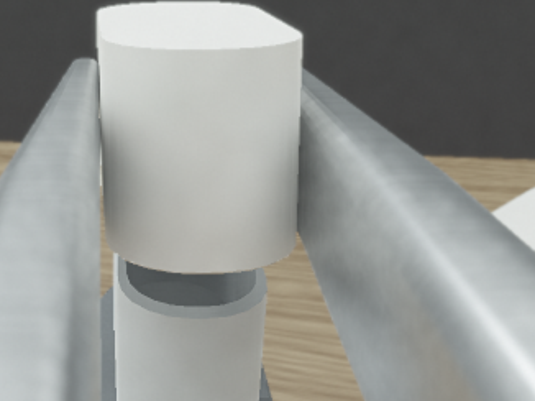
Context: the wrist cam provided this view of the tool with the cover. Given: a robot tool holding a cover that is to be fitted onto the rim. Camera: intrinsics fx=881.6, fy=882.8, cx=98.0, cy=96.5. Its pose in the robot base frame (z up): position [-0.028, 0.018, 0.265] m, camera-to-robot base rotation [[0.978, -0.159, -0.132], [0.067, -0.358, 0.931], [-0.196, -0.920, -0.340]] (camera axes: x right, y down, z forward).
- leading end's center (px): [187, 206]
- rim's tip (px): [183, 233]
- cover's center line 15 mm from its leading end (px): [187, 105]
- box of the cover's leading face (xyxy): [101, 158, 294, 274]
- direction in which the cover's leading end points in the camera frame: [0.02, 0.98, 0.21]
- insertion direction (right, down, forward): [0.00, 0.94, 0.35]
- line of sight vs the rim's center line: 61 degrees
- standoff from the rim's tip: 7 mm
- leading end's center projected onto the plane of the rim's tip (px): [186, 246]
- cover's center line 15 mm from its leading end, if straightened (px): [191, 109]

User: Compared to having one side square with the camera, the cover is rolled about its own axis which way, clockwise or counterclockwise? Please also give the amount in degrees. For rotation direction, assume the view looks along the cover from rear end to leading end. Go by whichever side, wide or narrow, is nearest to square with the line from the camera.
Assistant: 7 degrees counterclockwise

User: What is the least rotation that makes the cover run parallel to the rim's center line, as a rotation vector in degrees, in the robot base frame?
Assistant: [8, 2, -2]

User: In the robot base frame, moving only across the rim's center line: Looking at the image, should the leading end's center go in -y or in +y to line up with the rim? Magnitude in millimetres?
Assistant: 4 mm +y

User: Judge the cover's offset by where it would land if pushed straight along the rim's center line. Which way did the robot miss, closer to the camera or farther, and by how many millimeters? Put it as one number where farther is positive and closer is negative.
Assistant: -4 mm

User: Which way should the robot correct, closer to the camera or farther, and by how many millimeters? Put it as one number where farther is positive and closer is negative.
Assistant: +4 mm

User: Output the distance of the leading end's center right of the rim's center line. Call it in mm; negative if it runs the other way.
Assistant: 0

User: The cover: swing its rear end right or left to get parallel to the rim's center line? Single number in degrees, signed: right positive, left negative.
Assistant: +2

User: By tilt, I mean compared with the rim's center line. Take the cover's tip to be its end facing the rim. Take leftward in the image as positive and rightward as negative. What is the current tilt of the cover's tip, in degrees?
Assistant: -2°

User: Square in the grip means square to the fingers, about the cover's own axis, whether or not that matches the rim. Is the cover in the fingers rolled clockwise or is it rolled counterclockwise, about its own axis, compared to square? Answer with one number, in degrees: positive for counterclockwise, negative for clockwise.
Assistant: +1

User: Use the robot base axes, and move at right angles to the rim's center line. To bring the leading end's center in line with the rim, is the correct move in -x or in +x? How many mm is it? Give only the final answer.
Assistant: 0 mm

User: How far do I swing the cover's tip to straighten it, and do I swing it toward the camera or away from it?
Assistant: 8°, away from the camera

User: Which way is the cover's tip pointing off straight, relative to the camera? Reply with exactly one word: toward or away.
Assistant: toward
